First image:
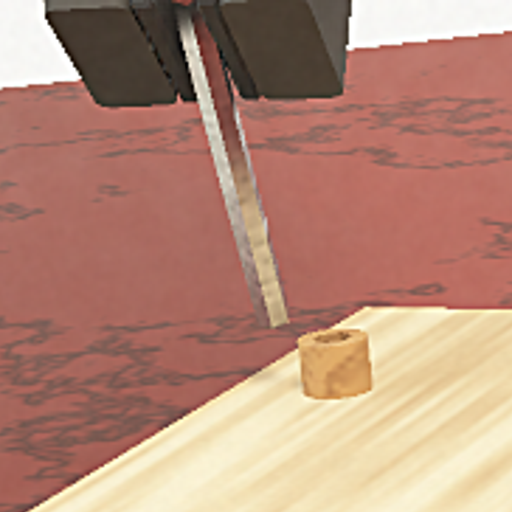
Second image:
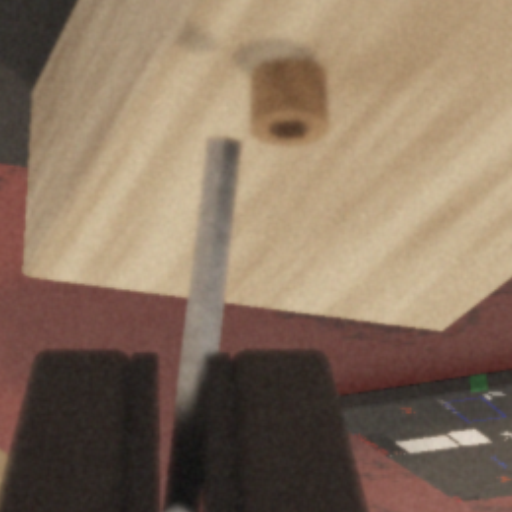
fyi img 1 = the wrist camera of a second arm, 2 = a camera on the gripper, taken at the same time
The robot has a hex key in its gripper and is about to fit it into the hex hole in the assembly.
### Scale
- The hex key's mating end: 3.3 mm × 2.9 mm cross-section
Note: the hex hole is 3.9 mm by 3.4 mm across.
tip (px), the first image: [274, 321]
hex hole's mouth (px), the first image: [332, 337]
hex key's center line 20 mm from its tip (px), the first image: [221, 119]
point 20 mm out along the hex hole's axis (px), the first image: [308, 121]
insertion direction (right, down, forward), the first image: [0.07, 0.92, 0.38]
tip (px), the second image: [224, 141]
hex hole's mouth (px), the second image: [289, 129]
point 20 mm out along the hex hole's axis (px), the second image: [289, 354]
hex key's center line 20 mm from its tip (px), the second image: [197, 379]
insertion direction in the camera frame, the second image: [0.02, -0.93, 0.37]
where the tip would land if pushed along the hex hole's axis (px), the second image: [225, 123]
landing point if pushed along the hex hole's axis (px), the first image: [276, 338]
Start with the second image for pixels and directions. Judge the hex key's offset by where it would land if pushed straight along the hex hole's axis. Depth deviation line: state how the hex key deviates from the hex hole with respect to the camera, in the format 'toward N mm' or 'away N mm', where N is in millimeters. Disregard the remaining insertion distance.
toward 1 mm
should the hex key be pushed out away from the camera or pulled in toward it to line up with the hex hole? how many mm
pushed out away from the camera, 1 mm
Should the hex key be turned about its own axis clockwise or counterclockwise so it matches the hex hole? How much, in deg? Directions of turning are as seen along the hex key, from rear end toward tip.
17° clockwise
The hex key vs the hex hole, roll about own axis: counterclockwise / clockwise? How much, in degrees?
17° counterclockwise
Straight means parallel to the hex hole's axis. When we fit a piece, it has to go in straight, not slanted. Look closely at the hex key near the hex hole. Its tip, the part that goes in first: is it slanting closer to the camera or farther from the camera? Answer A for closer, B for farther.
A
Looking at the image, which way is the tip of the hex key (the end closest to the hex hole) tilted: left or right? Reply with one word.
right
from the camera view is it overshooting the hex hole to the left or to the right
to the left
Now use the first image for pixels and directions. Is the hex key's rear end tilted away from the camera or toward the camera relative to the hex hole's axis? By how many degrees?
10° toward
